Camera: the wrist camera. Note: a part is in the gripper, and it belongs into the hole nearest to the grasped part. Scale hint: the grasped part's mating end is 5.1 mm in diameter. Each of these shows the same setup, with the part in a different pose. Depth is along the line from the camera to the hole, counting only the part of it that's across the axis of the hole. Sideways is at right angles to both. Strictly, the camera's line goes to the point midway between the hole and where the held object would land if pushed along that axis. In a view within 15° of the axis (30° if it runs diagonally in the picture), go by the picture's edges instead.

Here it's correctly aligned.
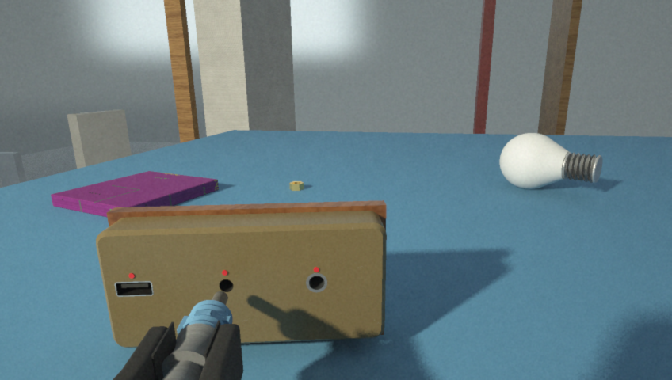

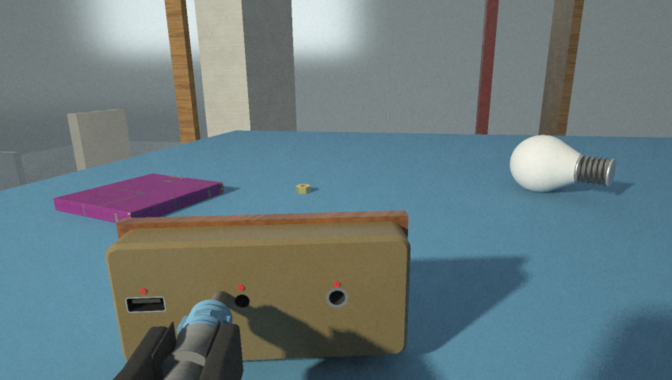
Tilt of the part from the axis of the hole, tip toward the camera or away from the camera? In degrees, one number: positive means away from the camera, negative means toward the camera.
0

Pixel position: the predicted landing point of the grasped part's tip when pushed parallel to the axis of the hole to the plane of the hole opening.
(220, 296)

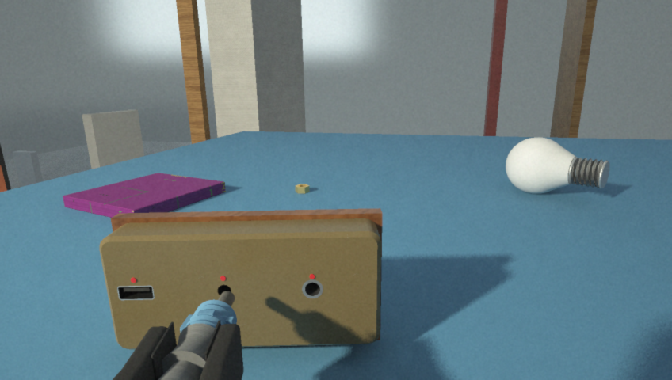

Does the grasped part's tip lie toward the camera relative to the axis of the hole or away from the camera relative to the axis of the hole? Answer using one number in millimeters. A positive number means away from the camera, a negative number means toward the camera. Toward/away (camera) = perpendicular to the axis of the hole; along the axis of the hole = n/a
-5.4

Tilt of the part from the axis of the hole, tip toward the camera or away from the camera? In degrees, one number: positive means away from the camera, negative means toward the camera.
-1

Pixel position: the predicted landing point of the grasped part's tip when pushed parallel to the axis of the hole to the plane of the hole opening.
(235, 281)

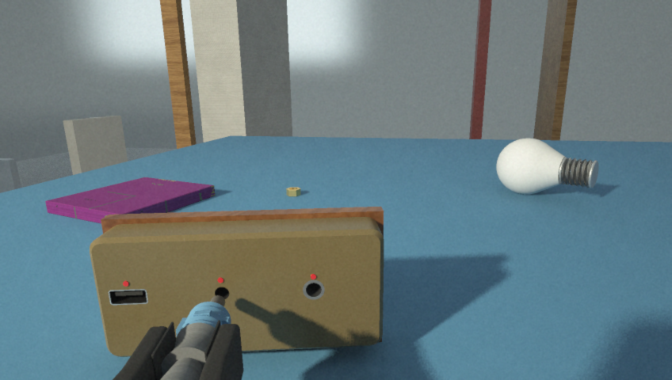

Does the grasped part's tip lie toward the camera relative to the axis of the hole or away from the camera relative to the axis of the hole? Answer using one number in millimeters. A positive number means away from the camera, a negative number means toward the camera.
0.0

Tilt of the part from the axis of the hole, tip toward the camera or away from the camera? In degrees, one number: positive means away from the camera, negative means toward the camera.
3

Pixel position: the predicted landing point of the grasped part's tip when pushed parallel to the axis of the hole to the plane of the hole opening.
(221, 293)

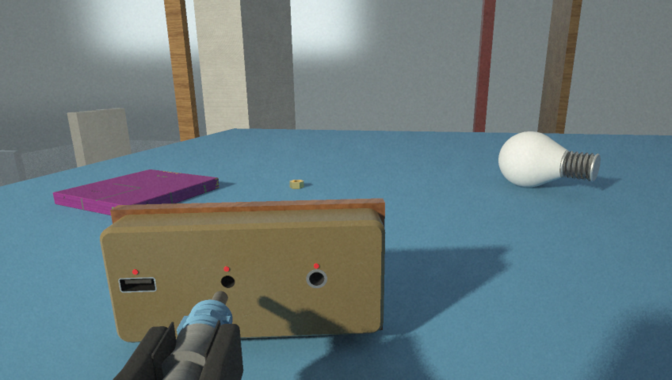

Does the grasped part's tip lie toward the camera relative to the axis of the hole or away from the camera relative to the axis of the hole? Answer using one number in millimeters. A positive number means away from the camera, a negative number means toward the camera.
-0.1

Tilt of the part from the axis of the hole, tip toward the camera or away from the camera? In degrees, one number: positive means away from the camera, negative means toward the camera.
0

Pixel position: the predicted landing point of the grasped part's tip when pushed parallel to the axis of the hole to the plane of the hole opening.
(227, 281)

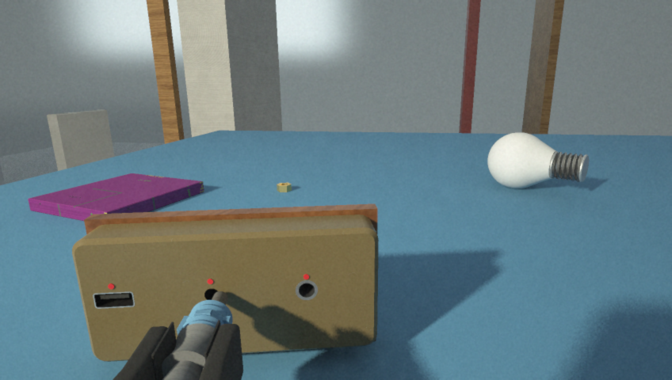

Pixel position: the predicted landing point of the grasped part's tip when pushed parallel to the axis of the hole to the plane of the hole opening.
(222, 294)

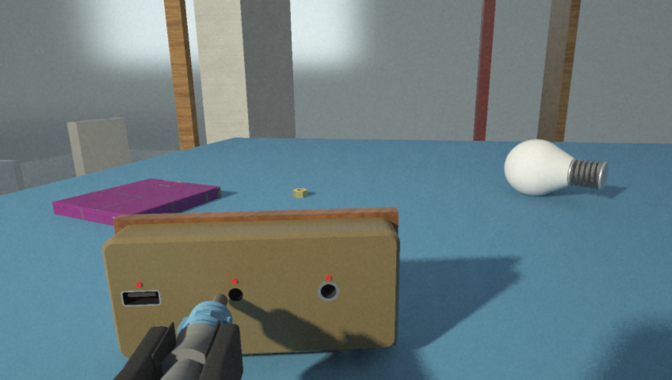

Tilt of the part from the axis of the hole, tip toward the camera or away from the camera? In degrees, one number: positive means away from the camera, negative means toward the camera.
1

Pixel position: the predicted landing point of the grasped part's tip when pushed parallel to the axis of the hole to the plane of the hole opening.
(223, 294)

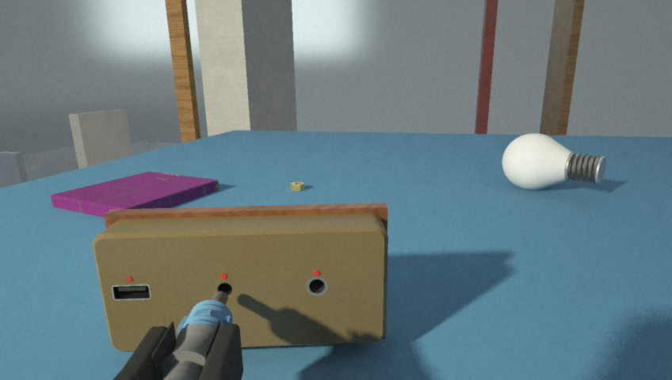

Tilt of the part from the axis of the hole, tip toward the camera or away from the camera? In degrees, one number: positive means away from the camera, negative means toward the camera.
0

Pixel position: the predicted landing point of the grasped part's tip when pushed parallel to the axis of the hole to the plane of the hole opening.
(224, 289)
